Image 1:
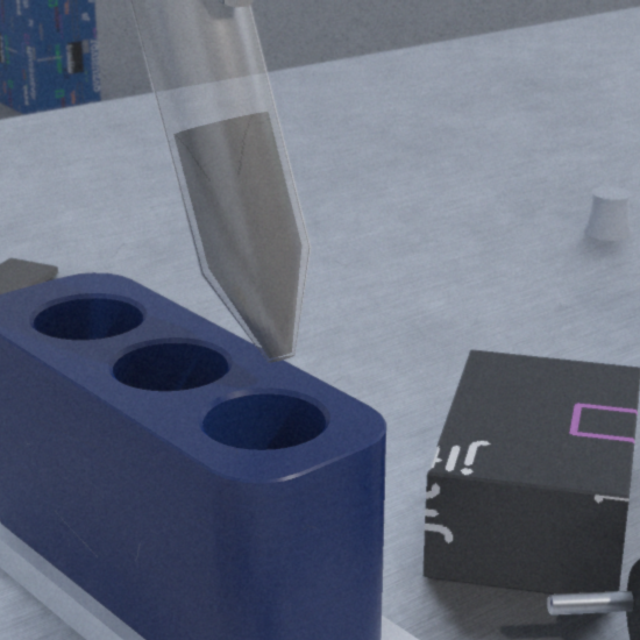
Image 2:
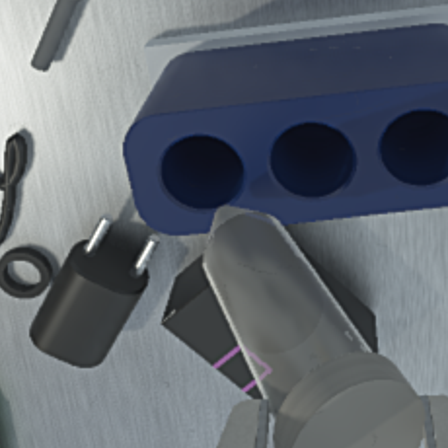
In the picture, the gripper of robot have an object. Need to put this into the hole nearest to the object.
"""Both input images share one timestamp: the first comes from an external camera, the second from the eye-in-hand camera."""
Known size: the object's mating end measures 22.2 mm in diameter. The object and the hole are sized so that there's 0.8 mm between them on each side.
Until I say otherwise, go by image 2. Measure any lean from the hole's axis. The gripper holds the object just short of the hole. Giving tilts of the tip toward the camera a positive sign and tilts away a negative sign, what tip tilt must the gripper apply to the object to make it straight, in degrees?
+9°
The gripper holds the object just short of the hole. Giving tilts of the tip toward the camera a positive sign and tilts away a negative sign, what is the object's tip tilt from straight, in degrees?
-9°
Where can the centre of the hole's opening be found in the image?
[202, 174]
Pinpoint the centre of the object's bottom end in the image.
[224, 214]
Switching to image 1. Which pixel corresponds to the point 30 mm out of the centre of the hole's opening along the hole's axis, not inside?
[262, 274]
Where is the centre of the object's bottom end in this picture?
[281, 358]
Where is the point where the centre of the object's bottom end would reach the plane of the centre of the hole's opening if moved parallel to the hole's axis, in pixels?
[281, 393]
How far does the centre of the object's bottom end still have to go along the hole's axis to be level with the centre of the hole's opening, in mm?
7.7 mm
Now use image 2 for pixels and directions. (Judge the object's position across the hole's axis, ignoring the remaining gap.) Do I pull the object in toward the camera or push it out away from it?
Pull it in toward the camera, 5.9 mm.
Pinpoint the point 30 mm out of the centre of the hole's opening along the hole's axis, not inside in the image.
[182, 235]
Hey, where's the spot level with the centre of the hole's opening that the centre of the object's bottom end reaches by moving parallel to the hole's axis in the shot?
[228, 200]
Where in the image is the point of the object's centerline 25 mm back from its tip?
[252, 262]
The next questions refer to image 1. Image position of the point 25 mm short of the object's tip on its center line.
[250, 236]
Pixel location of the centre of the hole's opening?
[264, 417]
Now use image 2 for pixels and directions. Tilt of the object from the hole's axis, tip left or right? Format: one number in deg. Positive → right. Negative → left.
-22
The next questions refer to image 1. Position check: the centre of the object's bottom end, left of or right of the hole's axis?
Right
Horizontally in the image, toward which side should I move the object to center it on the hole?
The left.
